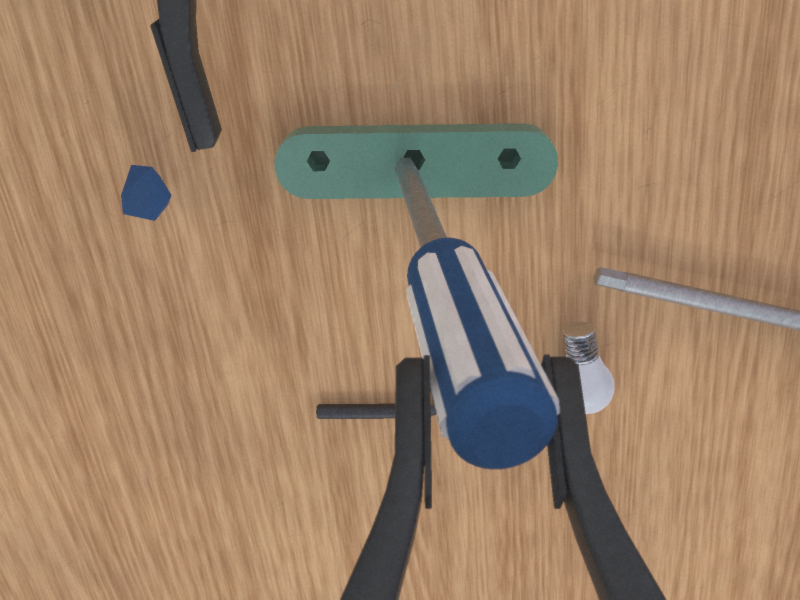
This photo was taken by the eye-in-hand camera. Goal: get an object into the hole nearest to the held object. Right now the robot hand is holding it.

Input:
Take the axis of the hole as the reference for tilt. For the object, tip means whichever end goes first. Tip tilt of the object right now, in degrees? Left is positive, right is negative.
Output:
+7°
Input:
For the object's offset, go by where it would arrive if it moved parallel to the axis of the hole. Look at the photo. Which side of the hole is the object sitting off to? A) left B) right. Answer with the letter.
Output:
A
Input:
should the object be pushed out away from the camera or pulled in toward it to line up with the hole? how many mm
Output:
pulled in toward the camera, 2.2 mm
